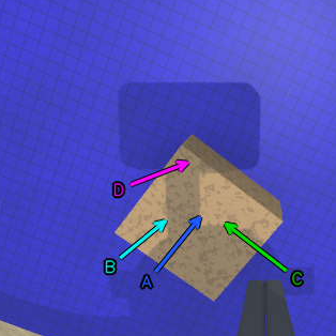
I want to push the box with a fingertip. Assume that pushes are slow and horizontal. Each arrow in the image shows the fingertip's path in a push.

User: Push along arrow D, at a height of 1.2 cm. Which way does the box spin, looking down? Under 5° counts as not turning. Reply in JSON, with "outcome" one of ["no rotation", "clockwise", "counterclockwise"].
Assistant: {"outcome": "clockwise"}
